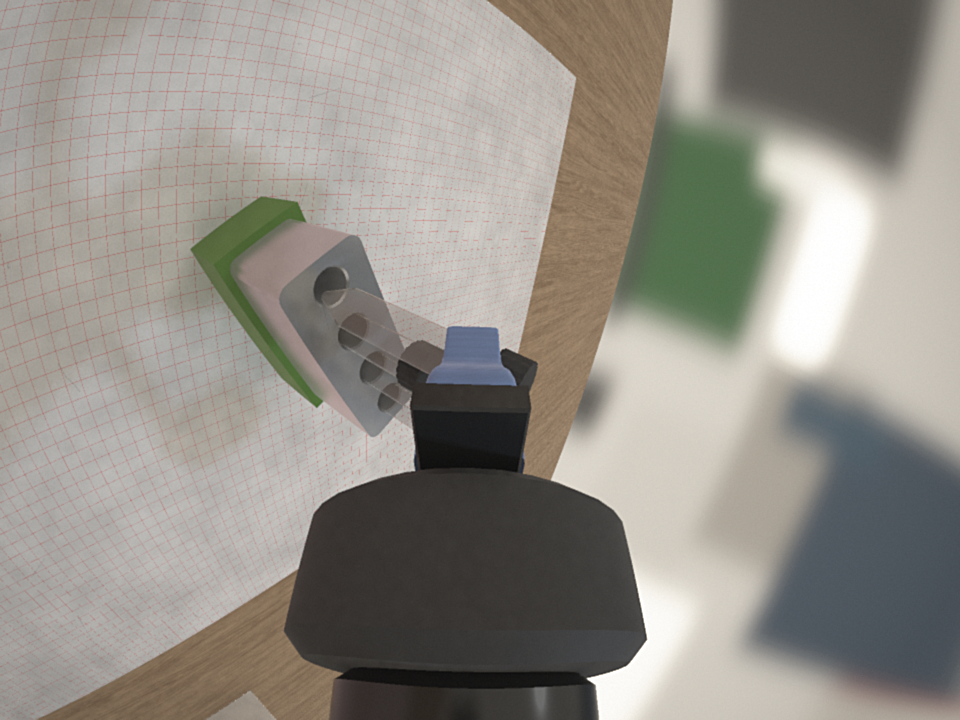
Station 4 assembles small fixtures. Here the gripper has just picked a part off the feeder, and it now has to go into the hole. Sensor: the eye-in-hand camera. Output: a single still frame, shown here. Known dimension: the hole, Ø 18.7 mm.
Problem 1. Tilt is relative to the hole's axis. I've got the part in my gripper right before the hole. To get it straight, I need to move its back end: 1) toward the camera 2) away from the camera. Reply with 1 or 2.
1
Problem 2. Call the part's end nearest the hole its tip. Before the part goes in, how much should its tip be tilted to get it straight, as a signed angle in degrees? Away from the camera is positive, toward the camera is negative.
+8°
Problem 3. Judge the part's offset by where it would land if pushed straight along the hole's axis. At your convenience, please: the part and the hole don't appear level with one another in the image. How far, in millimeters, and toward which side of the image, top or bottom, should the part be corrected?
Toward the top, 4.9 mm
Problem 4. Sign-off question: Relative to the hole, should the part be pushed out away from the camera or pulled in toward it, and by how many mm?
Out away from the camera, 3.0 mm
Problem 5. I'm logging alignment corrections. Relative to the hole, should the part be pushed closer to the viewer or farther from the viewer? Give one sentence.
It should be pushed farther from the viewer.
